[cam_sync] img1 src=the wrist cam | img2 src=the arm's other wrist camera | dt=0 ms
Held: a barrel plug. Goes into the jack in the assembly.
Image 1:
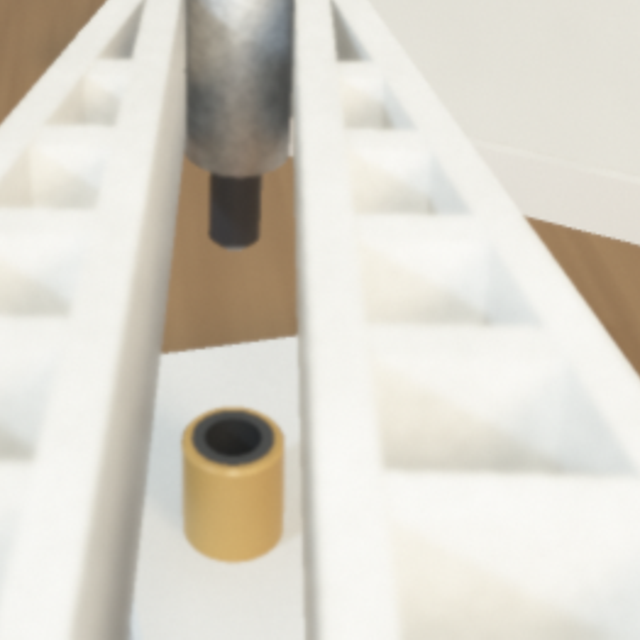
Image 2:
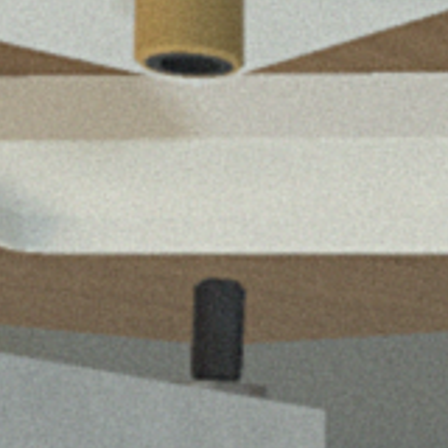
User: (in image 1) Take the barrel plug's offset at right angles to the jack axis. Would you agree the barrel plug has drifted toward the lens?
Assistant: No
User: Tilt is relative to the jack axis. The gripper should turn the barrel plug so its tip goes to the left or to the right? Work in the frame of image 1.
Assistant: So the tip goes to the right.
